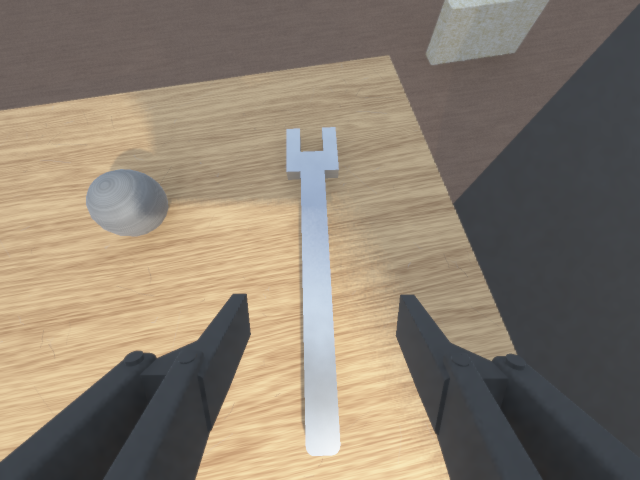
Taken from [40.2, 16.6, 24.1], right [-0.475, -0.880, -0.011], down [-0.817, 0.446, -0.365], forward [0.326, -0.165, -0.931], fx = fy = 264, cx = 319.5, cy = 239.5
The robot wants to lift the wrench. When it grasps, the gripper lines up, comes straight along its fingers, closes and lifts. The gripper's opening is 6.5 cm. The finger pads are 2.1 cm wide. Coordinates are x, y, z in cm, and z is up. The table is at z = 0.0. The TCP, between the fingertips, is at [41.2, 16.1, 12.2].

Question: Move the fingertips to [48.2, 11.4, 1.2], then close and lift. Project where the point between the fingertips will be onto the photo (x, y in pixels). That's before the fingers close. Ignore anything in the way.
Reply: [330, 234]

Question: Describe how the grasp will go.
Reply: It's held firmly, and lifts cleanly.

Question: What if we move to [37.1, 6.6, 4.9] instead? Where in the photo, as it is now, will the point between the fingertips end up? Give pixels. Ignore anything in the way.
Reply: [470, 312]

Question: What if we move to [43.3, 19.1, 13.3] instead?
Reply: [231, 303]
